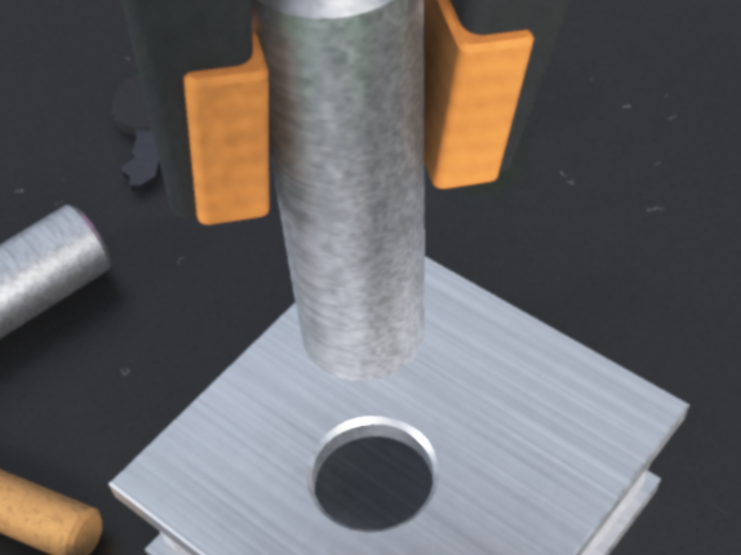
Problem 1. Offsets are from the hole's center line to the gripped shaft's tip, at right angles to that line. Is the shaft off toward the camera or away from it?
away

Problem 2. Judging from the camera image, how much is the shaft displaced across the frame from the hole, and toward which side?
0.6 mm toward the right

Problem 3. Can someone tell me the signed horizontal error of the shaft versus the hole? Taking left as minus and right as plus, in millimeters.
+0.6 mm

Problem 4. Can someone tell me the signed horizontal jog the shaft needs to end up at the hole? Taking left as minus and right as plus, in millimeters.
-0.6 mm
